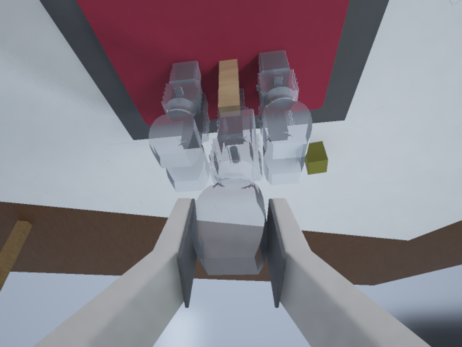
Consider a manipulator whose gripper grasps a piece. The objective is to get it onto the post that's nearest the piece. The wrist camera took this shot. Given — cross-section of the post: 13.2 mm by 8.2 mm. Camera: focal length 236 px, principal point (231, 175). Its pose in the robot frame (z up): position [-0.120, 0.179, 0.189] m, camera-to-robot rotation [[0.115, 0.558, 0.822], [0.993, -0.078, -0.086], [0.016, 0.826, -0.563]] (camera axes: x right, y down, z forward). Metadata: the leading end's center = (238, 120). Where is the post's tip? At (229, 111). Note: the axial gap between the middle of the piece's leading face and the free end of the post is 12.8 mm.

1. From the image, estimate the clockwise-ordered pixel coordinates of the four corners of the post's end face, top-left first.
(218, 107), (239, 104), (240, 115), (220, 117)

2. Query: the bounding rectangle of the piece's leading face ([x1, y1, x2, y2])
[220, 108, 255, 132]

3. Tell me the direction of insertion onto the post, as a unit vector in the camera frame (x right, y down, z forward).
[-0.02, -0.83, 0.56]

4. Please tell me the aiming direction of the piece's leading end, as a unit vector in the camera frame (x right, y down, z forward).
[0.05, -0.71, 0.70]

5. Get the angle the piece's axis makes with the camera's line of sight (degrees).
32°

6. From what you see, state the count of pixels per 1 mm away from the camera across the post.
1.3

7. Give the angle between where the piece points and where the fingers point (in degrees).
16°

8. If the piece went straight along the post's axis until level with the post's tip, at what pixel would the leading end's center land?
(237, 106)

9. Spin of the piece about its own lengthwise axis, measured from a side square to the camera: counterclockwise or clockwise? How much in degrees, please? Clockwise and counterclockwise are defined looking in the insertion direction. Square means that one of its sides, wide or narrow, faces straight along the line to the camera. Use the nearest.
Counterclockwise, 12°

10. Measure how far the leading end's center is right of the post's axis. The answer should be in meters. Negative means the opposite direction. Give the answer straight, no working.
0.005

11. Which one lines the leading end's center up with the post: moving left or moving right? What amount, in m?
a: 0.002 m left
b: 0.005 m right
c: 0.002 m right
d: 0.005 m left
d

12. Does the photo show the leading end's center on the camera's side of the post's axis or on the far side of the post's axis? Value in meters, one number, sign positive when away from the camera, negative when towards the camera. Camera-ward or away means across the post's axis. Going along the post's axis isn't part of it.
-0.004

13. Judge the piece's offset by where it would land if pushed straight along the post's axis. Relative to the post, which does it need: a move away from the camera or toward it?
away

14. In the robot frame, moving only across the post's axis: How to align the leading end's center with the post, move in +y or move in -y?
-y

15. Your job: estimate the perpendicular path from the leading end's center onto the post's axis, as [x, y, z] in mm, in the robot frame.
[3.2, -5.6, 0.0]

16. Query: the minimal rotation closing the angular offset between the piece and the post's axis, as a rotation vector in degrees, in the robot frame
[-3, 11, 0]

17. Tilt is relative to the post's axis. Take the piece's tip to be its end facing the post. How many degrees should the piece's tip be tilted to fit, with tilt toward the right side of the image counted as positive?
-4°

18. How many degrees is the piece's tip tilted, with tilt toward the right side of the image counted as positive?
4°

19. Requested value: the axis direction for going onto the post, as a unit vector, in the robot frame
[0.00, 0.00, -1.00]

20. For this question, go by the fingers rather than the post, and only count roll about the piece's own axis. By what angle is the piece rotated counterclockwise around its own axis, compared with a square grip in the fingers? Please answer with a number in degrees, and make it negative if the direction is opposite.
10

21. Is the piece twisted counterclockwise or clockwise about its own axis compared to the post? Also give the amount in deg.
Counterclockwise, 4°

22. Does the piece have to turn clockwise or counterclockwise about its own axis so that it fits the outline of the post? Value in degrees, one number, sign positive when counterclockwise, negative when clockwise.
-4

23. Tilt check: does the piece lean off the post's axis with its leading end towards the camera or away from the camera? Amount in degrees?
Away, 11°

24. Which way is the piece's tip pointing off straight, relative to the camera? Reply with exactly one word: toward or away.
away
